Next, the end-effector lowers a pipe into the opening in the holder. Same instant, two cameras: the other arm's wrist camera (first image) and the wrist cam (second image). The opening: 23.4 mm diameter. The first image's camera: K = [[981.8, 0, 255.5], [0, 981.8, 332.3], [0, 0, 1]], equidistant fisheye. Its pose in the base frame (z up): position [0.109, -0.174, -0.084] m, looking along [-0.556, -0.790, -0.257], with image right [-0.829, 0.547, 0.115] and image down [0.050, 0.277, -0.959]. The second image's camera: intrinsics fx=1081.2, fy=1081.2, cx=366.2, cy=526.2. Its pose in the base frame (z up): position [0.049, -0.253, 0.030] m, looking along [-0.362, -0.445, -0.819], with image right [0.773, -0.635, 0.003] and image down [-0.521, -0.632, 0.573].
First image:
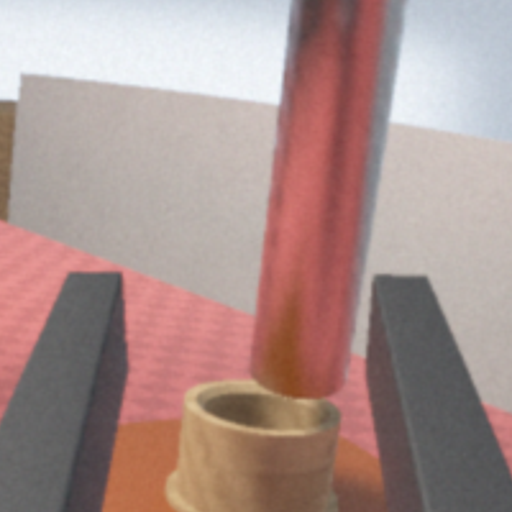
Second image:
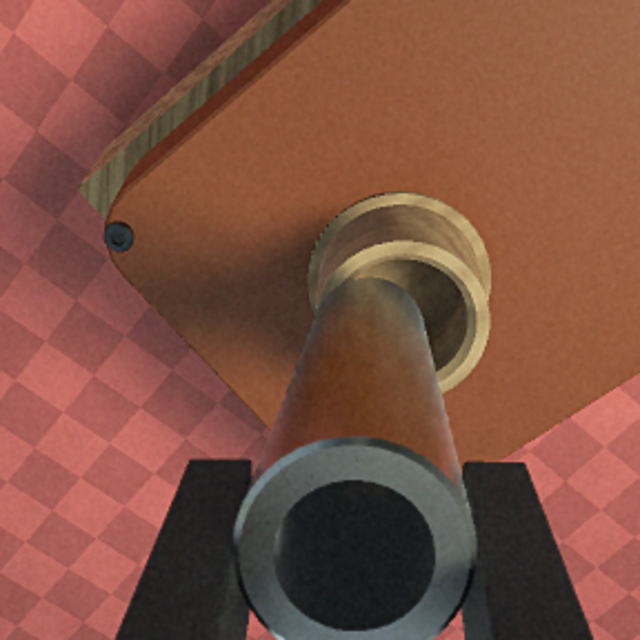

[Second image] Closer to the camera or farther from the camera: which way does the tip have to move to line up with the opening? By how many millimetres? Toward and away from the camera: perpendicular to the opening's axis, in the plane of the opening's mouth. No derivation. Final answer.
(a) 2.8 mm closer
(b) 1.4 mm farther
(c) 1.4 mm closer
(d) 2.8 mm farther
d
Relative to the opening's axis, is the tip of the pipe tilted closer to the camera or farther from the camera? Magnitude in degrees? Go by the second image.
farther, 16°
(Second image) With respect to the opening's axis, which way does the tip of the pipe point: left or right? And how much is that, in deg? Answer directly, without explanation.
0°
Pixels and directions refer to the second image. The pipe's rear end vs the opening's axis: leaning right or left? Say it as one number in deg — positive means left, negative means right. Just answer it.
0
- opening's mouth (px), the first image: [263, 405]
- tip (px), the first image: [298, 371]
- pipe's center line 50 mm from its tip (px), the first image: [333, 118]
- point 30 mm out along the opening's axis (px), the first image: [282, 254]
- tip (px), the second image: [368, 333]
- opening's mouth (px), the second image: [402, 326]
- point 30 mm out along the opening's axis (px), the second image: [408, 408]
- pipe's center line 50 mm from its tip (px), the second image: [364, 398]
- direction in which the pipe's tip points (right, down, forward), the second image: [0.01, -0.33, 0.94]
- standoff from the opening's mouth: 8.6 mm
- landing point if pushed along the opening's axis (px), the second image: [368, 312]
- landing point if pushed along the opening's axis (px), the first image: [292, 414]
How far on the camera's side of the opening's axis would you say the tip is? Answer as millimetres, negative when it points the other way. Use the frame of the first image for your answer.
+2.8
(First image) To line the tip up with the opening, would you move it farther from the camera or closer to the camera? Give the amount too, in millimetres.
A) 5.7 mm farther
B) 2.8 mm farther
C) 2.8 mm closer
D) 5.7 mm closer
B
